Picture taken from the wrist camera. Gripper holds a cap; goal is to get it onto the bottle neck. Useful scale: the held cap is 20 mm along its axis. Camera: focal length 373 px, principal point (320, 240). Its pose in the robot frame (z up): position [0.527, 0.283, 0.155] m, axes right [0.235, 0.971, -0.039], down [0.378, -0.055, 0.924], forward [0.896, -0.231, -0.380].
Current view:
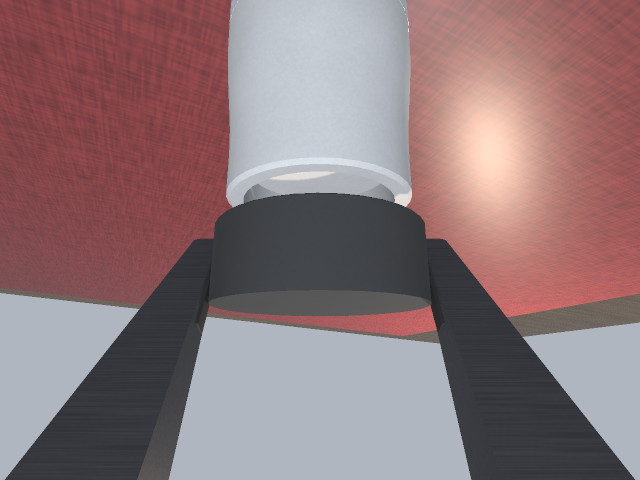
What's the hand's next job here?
It's lined up and straight, so push it straight on.

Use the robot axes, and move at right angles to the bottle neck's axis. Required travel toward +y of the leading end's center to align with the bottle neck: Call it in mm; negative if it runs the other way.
-0.3

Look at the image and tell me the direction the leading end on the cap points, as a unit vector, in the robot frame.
[-0.11, -0.01, -0.99]

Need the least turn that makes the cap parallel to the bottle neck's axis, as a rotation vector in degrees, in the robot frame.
[0, 0, 0]

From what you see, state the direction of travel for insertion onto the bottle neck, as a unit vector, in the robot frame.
[-0.11, -0.01, -0.99]

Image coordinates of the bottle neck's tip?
(319, 205)

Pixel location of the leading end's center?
(319, 233)

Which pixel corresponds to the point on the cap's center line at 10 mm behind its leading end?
(319, 269)

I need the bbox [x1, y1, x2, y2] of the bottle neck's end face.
[230, 164, 408, 232]

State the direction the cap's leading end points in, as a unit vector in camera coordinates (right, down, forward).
[0.00, -0.96, 0.28]

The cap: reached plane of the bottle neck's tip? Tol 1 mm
no

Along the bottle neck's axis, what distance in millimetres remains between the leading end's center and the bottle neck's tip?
8.2 mm

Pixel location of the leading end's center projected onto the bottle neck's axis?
(319, 233)

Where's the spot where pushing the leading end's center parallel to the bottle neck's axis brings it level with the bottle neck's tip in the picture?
(319, 205)
